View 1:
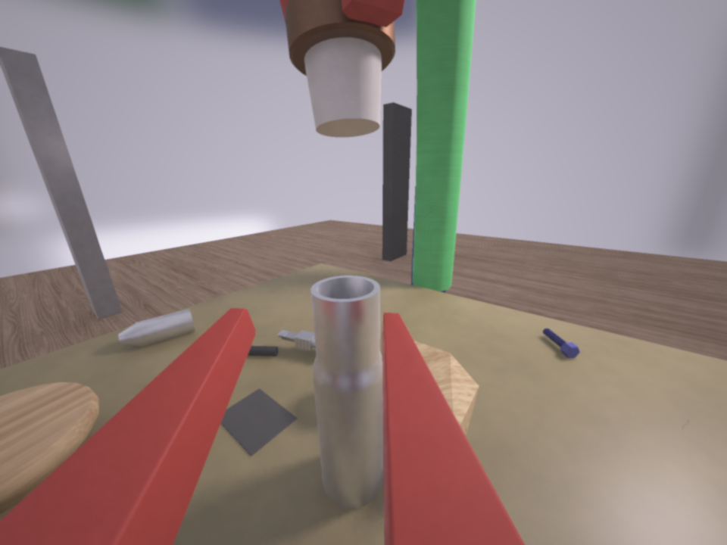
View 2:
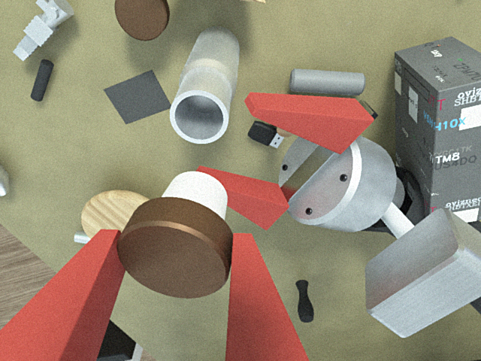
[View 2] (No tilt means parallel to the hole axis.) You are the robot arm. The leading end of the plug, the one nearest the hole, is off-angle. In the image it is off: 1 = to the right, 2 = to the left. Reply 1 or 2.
1
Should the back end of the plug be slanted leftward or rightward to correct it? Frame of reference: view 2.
It should be slanted rightward.
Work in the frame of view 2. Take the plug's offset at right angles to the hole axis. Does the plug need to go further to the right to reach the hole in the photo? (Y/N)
N
